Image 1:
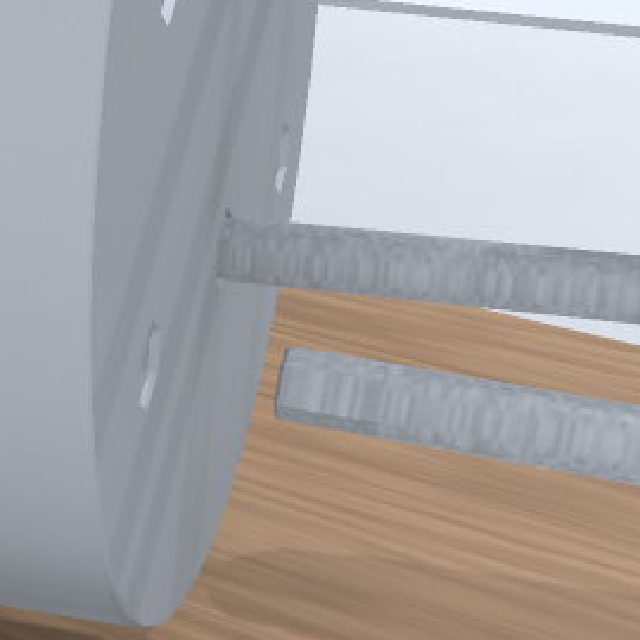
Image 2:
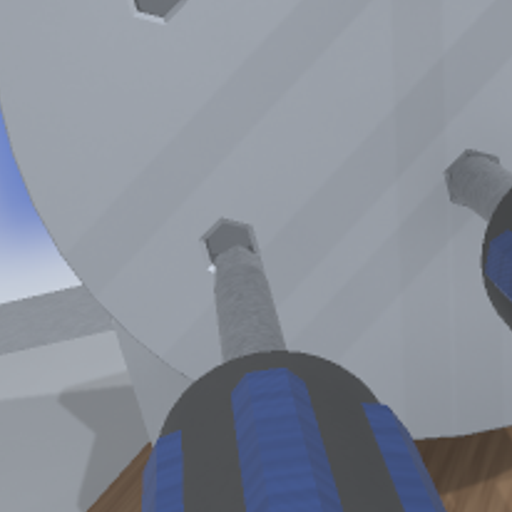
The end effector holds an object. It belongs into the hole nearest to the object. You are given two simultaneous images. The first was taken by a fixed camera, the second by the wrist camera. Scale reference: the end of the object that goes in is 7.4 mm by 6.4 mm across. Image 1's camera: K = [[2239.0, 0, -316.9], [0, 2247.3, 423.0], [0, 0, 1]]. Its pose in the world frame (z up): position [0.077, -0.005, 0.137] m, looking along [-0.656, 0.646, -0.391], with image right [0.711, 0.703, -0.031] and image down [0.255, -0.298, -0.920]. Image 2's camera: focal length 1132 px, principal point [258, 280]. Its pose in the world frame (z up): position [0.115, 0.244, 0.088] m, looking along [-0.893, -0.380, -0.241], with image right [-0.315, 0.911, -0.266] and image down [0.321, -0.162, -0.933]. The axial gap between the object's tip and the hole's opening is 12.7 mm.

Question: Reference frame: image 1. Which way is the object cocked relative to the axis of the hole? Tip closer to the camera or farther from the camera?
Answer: closer
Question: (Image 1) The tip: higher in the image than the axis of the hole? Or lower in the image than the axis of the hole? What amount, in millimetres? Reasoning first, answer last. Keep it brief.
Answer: Tip at [279, 382], hole at [149, 365]
Gap along the axis ≈ 12.7 mm
Pushed straight in, it lands at [151, 366]
Its miss has a component of 1.2 px down in the image
Scale that way ≈ 9.97 px/mm
Offset = 1.2 / 9.97 = 0.1 mm
=> lower, 0.1 mm
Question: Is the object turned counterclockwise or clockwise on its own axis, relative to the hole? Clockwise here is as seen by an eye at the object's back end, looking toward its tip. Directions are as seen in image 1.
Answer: clockwise
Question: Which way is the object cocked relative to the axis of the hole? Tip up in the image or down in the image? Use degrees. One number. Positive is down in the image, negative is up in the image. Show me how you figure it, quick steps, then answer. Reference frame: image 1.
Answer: Tip at [279, 382]
30 mm back along its center line: [601, 439]
If it were straight, that would be at [604, 421]
The difference has a component of 18.0 px down in the image
At about 10.68 px/mm, that's 18.0 / 10.68 = 1.7 mm
Its back end leans asin(1.7 / 30) = 3° that way, so its tip points up in the image
=> -3
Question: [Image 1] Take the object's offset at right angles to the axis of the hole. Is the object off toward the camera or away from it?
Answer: away
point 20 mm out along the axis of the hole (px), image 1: [354, 390]
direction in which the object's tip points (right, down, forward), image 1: [-0.93, -0.18, 0.33]
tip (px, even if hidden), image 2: [237, 268]
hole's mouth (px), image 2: [229, 247]
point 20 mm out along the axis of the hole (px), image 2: [231, 279]
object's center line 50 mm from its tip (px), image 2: [266, 413]
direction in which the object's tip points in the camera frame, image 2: [-0.07, -0.30, 0.95]
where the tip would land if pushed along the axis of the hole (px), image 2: [236, 249]
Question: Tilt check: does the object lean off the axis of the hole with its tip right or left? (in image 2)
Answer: left
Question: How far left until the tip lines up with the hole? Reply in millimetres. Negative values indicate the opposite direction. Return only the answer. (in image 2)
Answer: +1.0
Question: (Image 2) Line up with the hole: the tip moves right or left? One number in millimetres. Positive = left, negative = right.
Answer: +1.0
